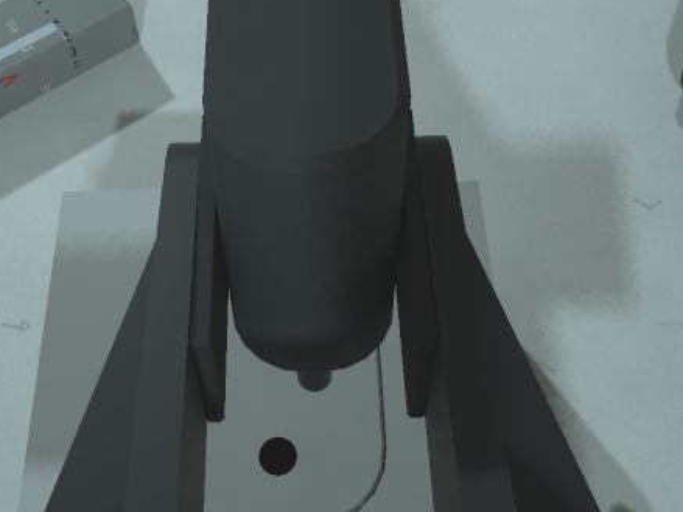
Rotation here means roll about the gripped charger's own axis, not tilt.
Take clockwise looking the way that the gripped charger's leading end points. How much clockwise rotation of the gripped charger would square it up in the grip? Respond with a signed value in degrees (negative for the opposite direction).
0
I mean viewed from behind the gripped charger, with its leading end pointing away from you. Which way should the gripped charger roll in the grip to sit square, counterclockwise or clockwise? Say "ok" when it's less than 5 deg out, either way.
ok
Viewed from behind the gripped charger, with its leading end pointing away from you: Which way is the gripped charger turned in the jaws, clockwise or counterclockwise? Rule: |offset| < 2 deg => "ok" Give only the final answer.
ok
